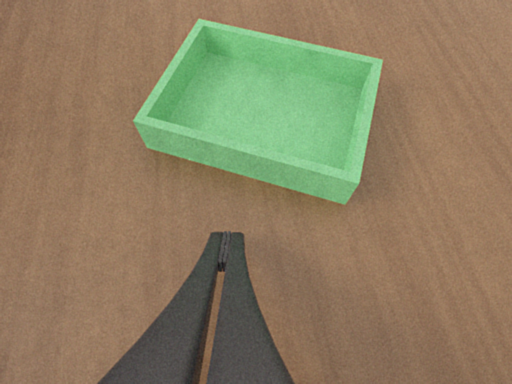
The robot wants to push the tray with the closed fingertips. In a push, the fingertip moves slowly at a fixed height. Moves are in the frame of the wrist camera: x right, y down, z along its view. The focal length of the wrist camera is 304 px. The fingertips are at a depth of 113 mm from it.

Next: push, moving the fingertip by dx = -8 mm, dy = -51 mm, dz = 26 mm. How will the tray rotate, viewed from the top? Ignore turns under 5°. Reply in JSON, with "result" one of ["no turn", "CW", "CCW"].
{"result": "CW"}

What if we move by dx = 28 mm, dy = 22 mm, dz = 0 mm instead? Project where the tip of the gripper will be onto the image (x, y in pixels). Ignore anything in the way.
(302, 294)

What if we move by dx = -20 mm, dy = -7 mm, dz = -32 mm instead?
(139, 225)
